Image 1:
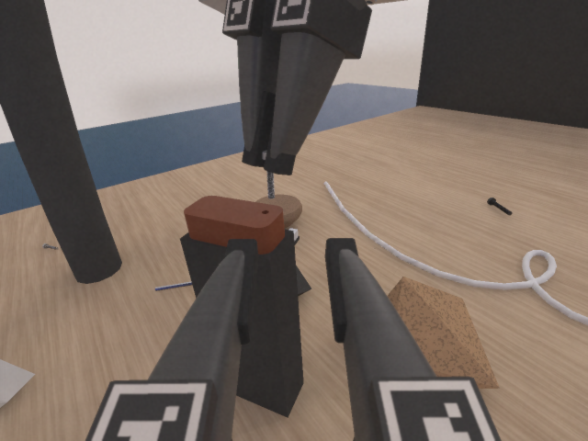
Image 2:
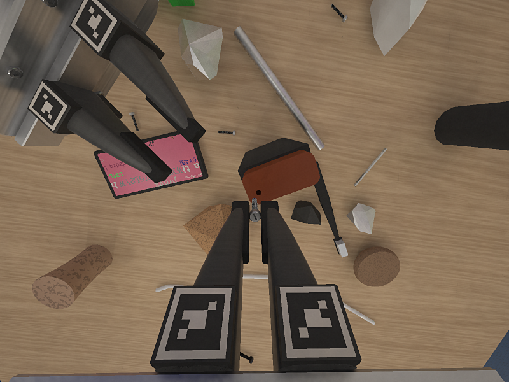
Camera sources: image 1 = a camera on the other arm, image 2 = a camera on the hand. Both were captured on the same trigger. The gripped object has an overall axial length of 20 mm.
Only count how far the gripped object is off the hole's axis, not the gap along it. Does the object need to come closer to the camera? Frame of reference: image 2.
Yes.

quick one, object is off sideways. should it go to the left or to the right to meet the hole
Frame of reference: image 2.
to the right

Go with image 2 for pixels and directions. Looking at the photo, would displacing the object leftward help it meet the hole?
No

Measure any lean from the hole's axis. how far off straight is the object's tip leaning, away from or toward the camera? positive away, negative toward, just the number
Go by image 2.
-4°
